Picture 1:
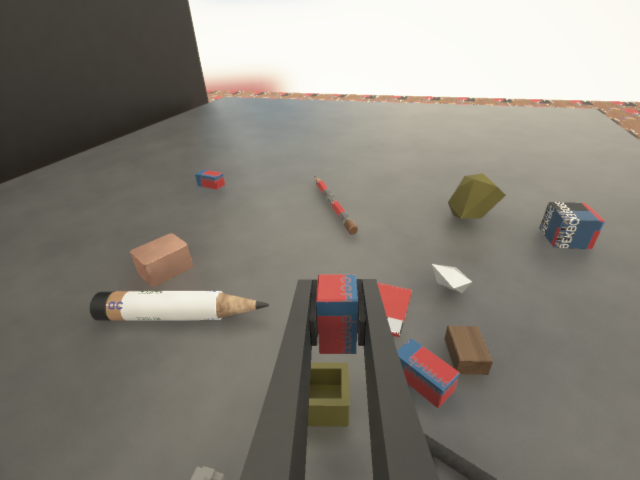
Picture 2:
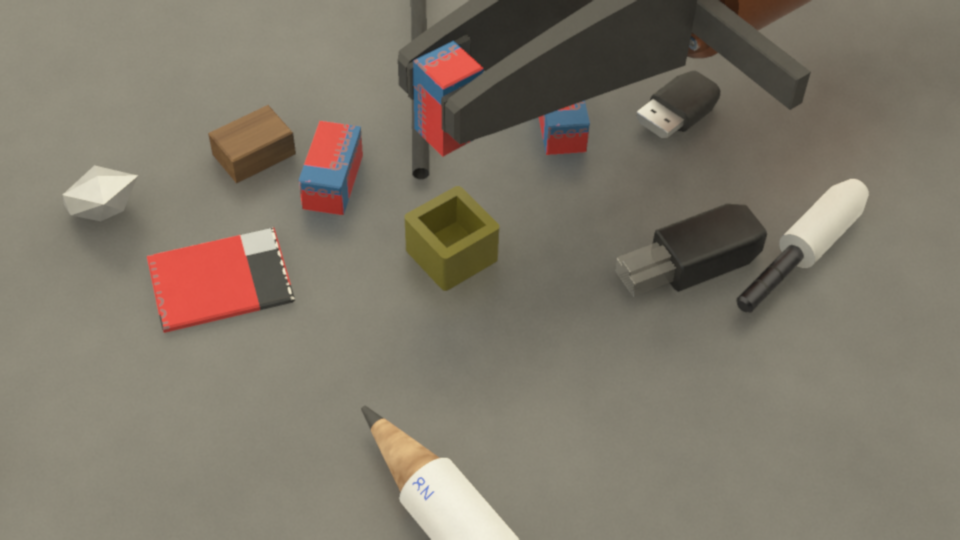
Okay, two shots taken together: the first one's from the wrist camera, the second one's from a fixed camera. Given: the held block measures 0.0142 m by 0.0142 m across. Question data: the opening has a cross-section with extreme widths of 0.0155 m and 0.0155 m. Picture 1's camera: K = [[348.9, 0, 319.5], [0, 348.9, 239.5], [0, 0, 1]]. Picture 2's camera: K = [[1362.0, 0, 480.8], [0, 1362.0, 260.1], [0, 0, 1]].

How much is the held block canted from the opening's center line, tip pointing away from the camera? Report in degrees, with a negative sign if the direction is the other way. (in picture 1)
0.4
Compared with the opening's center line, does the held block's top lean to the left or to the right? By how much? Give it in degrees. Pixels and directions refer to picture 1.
left, 0.1°
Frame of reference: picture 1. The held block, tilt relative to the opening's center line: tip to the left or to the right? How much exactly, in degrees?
right, 0.1°
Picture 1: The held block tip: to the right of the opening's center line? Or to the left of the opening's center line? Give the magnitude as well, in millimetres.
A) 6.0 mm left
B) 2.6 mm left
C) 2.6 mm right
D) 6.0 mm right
D
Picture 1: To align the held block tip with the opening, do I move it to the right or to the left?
left
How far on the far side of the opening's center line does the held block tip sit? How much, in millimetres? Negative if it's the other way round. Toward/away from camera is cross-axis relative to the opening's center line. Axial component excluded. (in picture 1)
-3.2
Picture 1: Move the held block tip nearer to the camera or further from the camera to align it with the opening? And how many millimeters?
further, 3.2 mm
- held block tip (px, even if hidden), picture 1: (337, 340)
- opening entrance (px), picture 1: (324, 382)
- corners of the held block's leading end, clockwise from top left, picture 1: (321, 327), (353, 327), (354, 353), (320, 353)
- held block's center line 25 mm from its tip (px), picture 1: (337, 293)
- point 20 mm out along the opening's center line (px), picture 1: (323, 354)
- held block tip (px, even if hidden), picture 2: (447, 133)
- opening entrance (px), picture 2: (451, 221)
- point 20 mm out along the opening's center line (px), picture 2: (451, 178)
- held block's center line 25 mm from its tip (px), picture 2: (448, 72)
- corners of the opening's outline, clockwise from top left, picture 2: (417, 217), (456, 195), (486, 225), (446, 248)
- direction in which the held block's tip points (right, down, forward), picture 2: [-0.02, 0.63, 0.78]
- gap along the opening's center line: 32.4 mm
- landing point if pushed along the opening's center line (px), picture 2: (447, 205)
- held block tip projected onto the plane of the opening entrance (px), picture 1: (338, 388)
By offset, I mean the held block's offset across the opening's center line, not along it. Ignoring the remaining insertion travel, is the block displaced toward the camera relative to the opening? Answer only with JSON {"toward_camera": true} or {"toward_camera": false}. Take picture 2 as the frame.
{"toward_camera": false}
